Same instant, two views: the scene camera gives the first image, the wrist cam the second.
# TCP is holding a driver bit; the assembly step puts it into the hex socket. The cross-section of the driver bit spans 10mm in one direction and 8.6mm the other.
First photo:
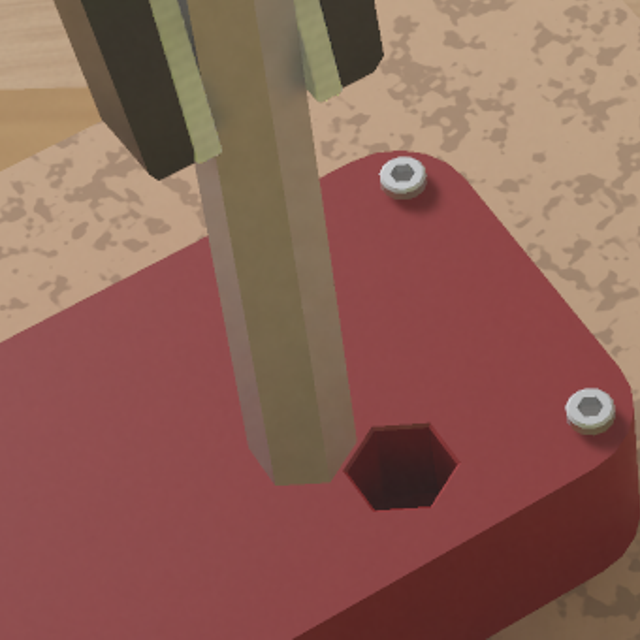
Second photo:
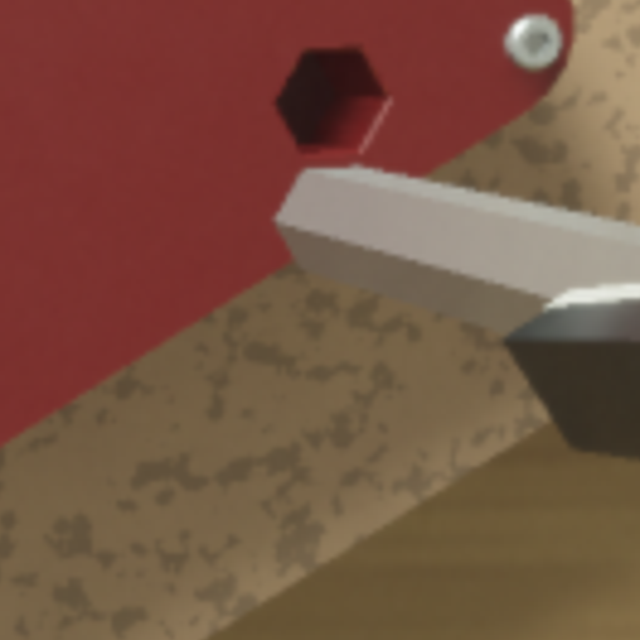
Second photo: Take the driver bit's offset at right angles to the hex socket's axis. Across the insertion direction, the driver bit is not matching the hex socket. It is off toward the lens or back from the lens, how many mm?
Toward the lens, 5.8 mm.
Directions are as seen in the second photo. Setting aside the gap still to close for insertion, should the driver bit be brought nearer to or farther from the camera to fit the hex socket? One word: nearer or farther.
farther
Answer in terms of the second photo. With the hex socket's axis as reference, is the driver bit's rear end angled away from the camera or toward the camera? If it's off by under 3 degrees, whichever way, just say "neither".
neither
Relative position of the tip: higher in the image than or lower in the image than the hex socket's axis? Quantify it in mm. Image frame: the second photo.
lower, 10.2 mm
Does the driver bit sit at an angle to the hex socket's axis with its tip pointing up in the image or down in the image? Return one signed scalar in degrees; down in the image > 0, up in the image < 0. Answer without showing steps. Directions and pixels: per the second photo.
-1
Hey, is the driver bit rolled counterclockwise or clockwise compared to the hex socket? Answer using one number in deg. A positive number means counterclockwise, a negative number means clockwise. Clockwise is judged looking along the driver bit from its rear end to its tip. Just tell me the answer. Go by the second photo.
0
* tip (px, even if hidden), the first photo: (303, 448)
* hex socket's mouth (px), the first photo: (401, 466)
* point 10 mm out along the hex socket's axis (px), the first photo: (392, 408)
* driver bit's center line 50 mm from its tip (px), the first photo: (246, 110)
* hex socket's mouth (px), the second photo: (333, 101)
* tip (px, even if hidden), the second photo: (326, 217)
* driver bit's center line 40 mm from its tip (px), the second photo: (571, 281)
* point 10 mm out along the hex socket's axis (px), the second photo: (380, 106)
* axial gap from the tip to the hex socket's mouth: 17.1 mm
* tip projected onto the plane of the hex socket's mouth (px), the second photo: (250, 200)
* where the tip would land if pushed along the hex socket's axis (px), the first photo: (323, 548)
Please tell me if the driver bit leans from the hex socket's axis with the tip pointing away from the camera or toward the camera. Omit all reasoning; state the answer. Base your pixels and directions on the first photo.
away
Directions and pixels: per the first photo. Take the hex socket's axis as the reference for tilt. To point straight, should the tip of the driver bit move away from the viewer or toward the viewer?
toward
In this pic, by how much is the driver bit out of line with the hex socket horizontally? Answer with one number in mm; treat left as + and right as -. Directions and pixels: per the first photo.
+8.8 mm
